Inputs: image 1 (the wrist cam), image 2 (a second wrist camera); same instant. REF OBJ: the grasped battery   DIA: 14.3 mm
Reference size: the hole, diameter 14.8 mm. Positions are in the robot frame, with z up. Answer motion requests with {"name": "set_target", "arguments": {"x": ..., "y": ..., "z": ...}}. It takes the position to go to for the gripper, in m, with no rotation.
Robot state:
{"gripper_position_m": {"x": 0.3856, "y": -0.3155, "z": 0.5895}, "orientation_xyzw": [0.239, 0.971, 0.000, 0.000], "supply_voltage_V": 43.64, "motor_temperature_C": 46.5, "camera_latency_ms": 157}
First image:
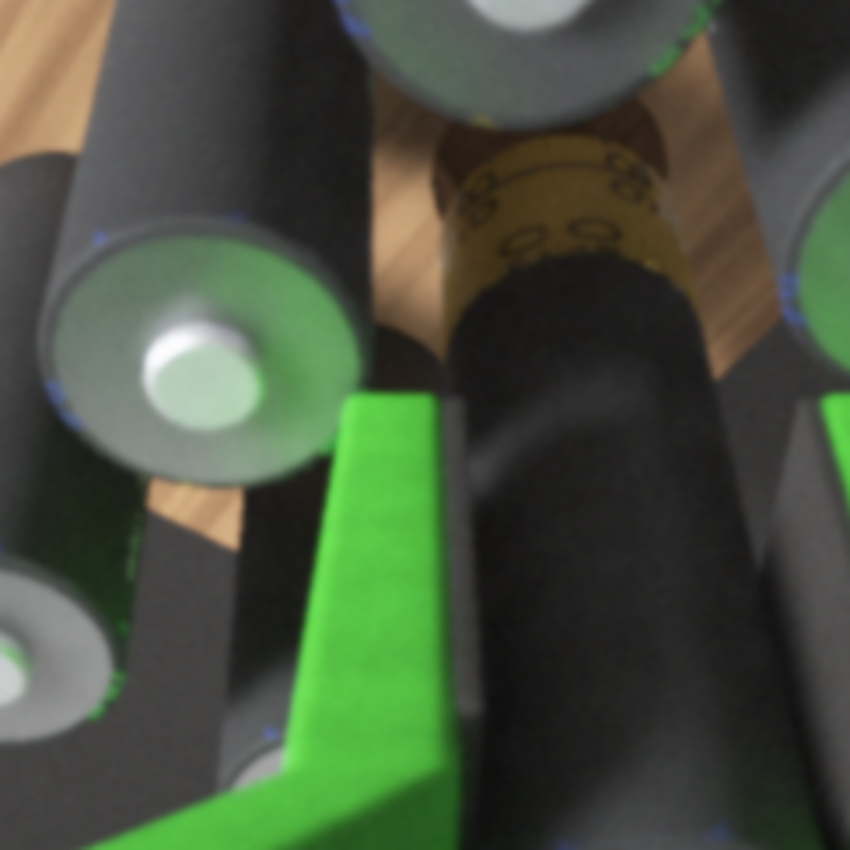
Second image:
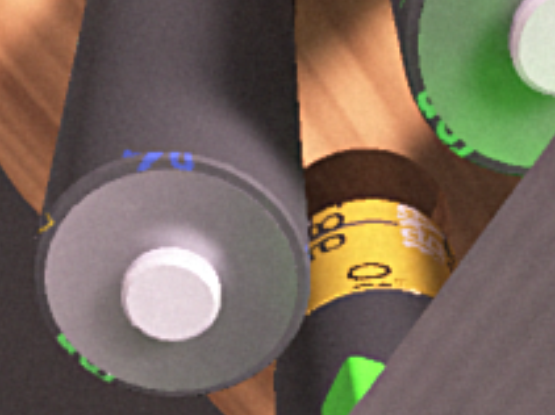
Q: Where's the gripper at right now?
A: {"x": 0.3856, "y": -0.3155, "z": 0.5895}
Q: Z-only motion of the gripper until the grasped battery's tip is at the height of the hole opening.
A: {"name": "set_target", "arguments": {"x": 0.3856, "y": -0.3155, "z": 0.5825}}
